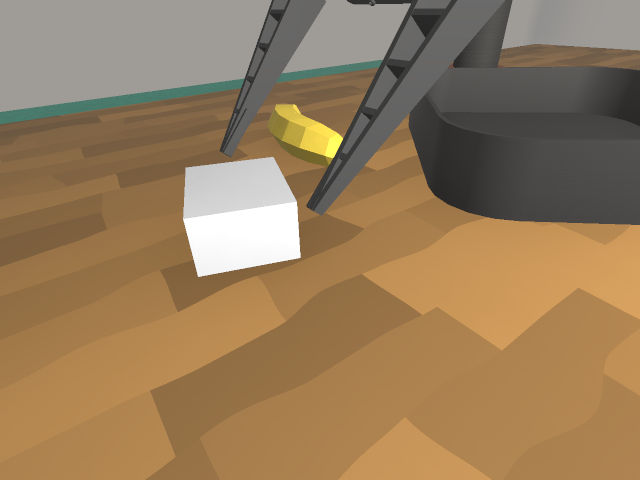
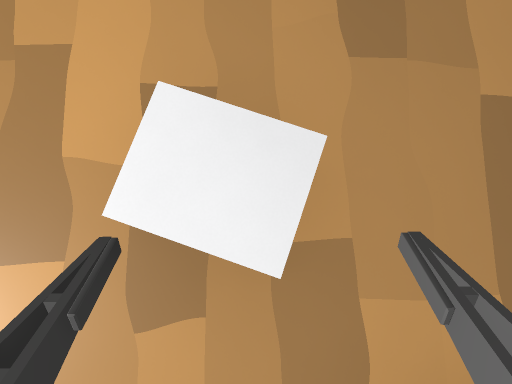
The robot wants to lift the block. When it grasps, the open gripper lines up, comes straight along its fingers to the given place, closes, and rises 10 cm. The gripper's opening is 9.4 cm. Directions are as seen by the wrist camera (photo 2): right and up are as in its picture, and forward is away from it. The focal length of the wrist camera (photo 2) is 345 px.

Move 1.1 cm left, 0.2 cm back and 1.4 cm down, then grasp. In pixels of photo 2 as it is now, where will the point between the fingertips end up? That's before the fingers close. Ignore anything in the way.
(225, 283)

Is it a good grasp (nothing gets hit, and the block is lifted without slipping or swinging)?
No
